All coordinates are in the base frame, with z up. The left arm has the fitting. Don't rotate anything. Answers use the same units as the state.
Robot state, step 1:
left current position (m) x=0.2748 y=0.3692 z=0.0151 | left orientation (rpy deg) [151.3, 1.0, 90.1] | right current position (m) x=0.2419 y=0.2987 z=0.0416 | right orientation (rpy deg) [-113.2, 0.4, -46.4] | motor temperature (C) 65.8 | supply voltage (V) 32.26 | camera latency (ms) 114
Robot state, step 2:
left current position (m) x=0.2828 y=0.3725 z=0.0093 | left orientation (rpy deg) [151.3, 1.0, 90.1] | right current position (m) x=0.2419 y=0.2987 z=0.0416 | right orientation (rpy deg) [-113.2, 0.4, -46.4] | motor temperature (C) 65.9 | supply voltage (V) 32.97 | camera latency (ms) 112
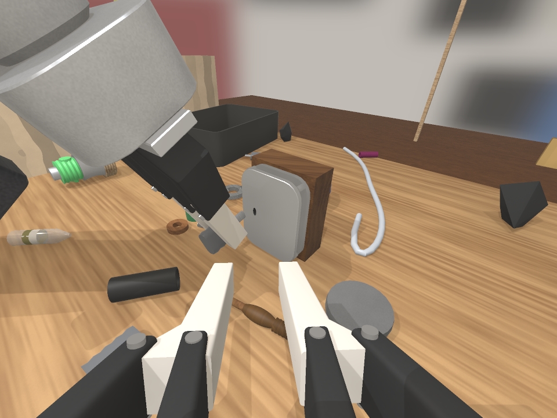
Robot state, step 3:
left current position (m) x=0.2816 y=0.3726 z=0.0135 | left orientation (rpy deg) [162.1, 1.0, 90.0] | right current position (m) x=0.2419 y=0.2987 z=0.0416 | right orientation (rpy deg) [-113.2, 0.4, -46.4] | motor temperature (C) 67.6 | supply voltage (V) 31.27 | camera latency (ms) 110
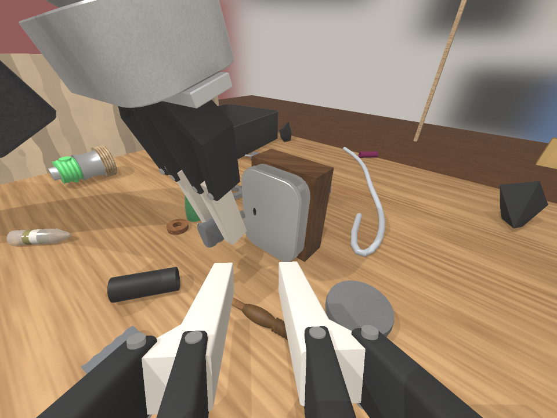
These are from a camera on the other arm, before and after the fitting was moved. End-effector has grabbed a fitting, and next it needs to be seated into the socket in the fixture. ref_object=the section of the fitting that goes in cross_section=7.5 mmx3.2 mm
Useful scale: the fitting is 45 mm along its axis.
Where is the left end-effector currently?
x=0.2816 y=0.3726 z=0.0135
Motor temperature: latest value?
67.6 C
